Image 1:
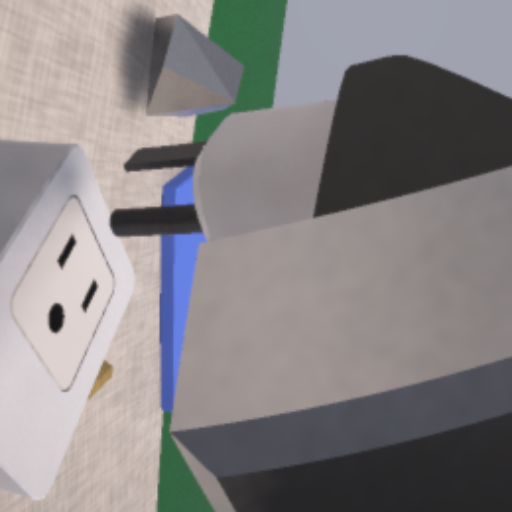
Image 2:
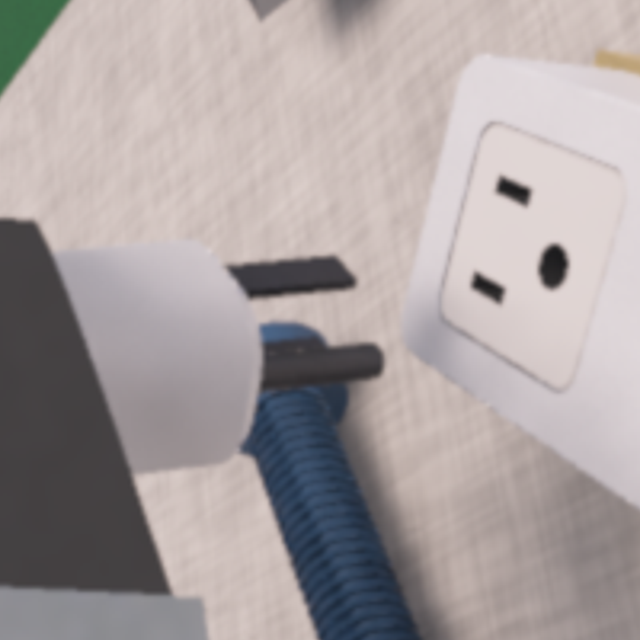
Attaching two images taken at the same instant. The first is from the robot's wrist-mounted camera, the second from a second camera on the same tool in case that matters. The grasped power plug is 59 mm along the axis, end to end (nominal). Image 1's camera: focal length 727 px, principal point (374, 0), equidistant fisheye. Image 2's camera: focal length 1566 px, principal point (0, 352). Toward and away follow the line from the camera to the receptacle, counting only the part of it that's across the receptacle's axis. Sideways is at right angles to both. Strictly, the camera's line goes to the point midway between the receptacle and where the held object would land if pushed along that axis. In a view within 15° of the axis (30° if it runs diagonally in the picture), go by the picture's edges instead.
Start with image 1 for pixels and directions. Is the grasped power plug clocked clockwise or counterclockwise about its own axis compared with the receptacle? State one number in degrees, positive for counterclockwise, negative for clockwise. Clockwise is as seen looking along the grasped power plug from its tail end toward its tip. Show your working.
Across its tip, its midline runs from (116, 169) to (143, 240)
Matched to the receptacle, that would run from (112, 175) to (146, 234)
So it's rolled about 13° clockwise
=> -13

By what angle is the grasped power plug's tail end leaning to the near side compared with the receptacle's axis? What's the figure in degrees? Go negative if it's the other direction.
6

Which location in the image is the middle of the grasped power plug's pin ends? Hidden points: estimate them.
(130, 205)

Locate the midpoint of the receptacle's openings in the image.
(68, 294)

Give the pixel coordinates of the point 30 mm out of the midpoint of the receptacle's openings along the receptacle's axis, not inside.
(219, 311)

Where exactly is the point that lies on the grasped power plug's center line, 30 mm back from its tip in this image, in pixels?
(291, 192)

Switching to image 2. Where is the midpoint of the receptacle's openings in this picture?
(524, 252)

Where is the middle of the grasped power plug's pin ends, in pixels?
(356, 334)

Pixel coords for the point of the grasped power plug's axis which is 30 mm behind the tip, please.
(137, 358)

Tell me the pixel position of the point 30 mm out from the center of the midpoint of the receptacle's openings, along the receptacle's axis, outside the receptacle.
(308, 236)

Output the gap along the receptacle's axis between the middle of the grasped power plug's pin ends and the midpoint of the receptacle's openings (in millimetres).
14.3 mm

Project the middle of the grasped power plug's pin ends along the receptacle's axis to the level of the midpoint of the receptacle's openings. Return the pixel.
(451, 339)

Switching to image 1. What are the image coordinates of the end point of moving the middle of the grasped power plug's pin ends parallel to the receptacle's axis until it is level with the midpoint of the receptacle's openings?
(61, 200)
